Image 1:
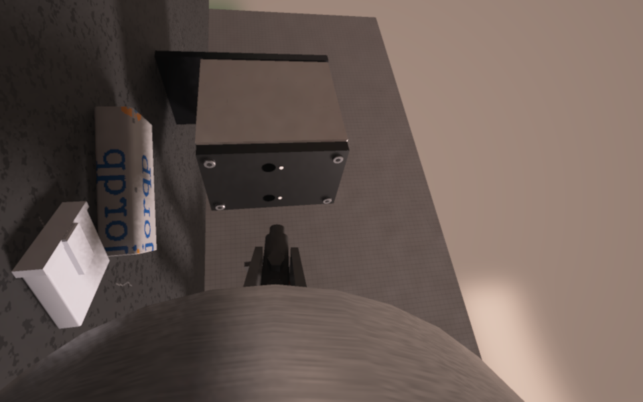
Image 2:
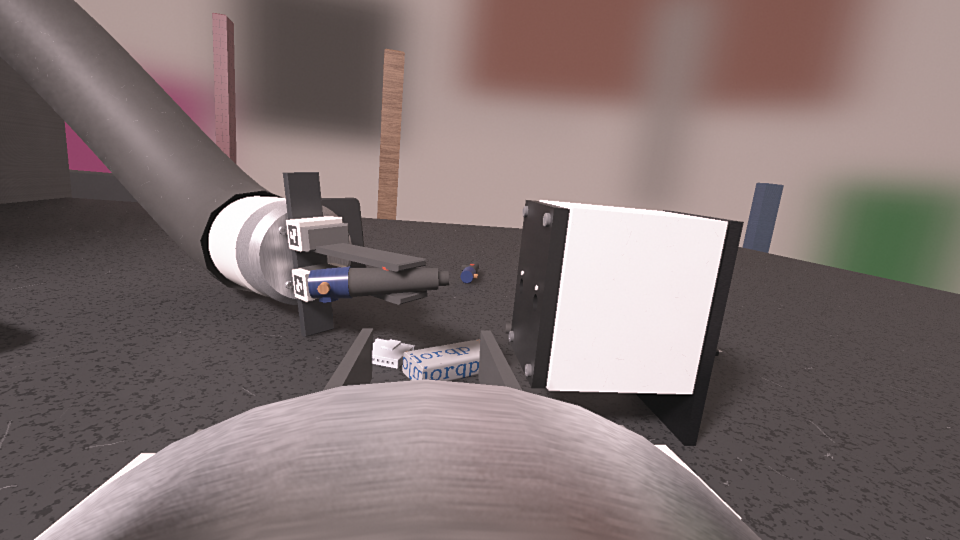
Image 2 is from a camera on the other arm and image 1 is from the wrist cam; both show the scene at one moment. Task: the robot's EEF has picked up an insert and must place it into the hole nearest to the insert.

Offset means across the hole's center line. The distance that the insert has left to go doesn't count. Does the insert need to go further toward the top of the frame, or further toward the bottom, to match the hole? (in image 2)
Further toward the bottom
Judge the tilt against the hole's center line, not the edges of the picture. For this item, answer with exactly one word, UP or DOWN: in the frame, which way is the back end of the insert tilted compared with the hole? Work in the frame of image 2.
DOWN
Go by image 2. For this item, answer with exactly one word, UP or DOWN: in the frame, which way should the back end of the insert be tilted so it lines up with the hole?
UP
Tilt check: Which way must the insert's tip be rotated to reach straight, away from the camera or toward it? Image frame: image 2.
The tip must be rotated 2° away from the camera.
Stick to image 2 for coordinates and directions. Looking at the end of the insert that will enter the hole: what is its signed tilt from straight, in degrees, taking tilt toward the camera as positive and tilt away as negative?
2°
